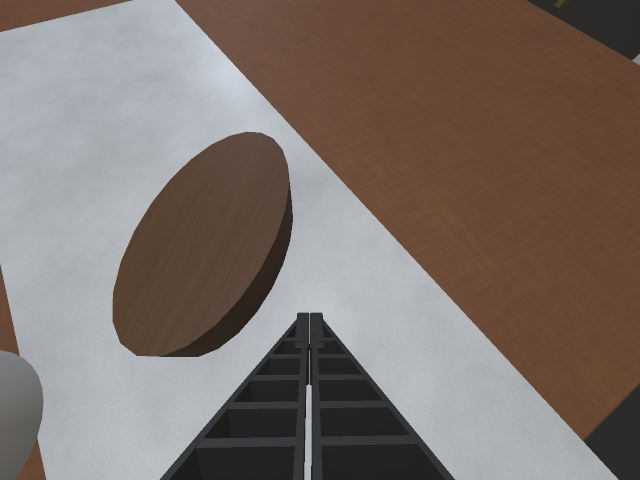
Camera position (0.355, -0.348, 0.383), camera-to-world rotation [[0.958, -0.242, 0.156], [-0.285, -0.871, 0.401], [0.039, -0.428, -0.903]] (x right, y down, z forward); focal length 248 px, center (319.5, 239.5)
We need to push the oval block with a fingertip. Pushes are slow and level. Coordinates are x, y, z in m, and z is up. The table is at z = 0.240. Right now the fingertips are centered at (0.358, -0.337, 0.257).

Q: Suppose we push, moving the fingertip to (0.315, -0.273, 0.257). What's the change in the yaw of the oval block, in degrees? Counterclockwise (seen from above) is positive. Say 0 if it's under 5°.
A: -17
